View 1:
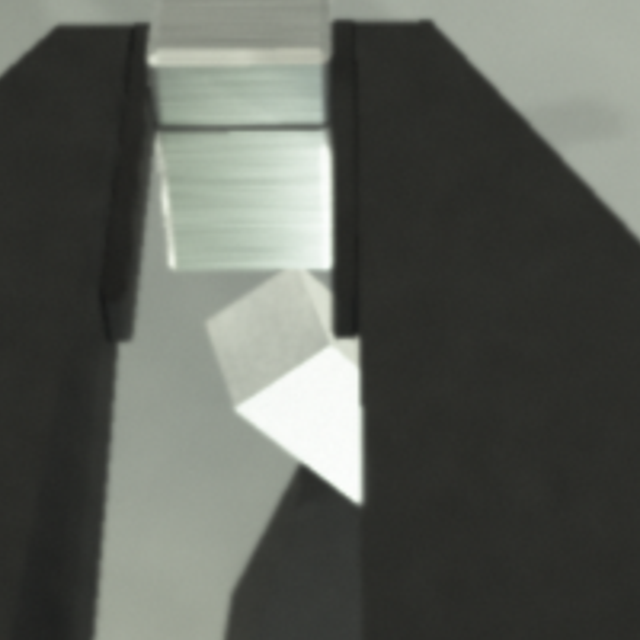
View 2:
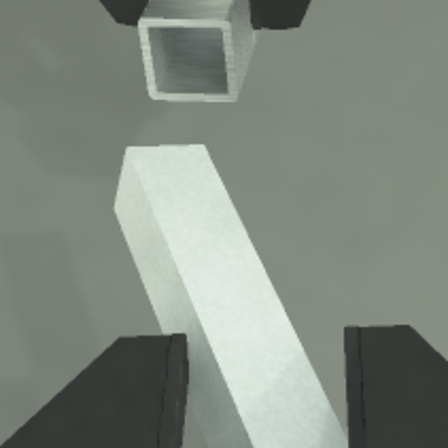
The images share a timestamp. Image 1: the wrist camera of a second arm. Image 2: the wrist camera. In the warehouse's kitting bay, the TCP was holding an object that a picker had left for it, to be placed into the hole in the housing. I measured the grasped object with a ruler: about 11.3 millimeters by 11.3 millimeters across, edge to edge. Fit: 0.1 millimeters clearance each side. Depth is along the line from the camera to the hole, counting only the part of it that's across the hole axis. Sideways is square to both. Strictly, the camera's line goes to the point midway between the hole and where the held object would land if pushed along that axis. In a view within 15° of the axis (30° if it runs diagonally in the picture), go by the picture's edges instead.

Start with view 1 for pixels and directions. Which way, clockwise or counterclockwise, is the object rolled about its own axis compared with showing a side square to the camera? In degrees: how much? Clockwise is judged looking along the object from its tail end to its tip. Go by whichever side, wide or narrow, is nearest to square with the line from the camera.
counterclockwise, 23°
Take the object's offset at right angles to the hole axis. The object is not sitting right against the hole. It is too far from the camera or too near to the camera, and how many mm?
Too far from the camera, by 5.5 mm.
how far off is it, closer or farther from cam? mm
farther, 5.5 mm
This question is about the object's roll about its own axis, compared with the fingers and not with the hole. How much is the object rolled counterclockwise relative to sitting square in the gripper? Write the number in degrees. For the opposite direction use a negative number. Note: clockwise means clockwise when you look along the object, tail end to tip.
-19
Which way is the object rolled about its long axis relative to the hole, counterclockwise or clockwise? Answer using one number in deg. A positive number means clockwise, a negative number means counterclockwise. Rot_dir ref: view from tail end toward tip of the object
18
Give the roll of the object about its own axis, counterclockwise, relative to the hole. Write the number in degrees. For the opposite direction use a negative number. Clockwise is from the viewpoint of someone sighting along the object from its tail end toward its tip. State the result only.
-18
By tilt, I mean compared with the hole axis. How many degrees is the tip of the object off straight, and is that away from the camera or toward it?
9°, toward the camera
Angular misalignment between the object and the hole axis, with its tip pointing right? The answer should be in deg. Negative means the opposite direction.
-29
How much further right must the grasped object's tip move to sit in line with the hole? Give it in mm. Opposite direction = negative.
-0.3
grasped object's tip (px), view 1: (266, 333)
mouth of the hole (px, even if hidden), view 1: (255, 209)
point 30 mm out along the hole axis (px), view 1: (269, 422)
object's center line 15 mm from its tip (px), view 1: (340, 395)
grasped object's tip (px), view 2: (158, 176)
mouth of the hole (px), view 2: (188, 61)
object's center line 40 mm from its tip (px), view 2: (252, 391)
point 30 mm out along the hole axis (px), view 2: (143, 172)
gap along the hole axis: 23.1 mm
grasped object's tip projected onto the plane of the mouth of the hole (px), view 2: (191, 92)
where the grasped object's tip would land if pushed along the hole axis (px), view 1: (255, 165)
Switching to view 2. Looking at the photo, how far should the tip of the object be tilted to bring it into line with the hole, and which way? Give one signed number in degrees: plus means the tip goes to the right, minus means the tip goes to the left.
30°
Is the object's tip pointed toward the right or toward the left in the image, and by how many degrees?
Toward the left, 30°
